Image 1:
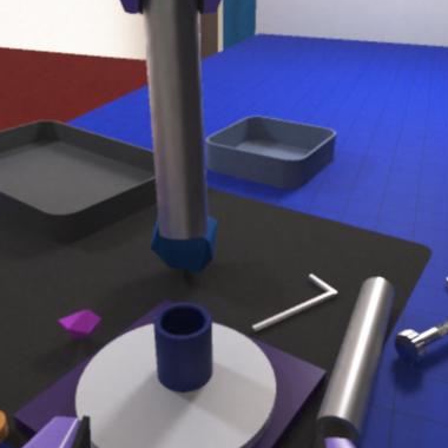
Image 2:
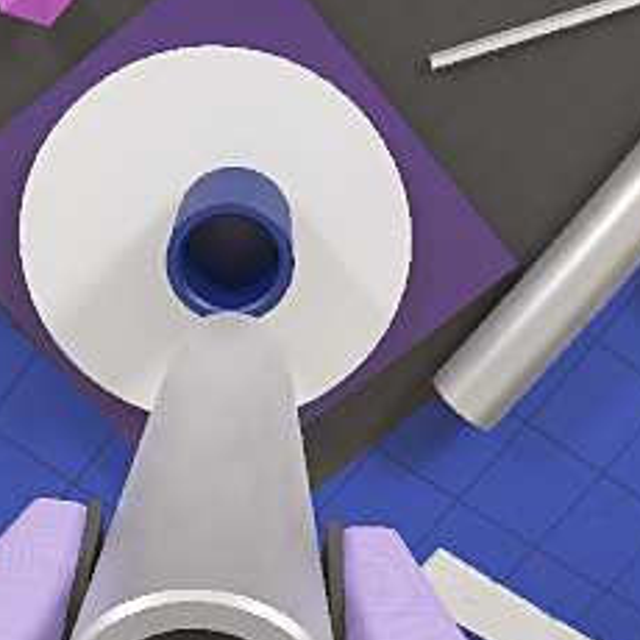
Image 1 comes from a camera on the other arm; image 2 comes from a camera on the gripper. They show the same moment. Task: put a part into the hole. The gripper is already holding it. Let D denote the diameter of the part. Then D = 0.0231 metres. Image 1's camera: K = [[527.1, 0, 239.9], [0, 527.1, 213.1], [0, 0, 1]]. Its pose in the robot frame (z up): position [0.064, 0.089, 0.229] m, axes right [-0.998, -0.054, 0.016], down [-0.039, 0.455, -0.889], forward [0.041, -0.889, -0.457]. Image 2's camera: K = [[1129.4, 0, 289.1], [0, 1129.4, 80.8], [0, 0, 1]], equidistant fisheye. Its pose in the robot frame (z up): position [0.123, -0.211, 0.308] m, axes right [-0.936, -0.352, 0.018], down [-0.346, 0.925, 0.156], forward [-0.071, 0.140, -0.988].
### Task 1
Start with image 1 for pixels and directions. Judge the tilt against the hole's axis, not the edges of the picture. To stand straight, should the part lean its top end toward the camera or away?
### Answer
toward

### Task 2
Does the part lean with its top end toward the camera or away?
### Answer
away

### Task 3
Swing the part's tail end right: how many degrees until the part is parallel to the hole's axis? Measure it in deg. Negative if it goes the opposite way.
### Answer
+1.3

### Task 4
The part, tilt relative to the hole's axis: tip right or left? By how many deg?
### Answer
Right, 1.3°

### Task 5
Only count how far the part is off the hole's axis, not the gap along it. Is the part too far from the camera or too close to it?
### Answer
Too close to the camera, by 3 mm.

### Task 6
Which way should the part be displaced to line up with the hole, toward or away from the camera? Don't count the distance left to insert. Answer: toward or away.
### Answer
away

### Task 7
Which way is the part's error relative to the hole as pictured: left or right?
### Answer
Right

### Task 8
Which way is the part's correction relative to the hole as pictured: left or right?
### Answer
Left
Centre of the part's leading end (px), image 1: (184,231)
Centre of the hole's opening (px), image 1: (182,319)
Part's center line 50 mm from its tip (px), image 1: (177,124)
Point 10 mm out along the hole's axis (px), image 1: (182,304)
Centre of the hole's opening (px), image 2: (229,264)
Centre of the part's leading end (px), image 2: (230,370)
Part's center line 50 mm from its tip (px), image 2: (223,442)
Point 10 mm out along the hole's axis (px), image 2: (228,277)
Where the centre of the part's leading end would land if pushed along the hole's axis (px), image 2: (237,278)
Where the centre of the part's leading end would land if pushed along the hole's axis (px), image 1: (187,323)
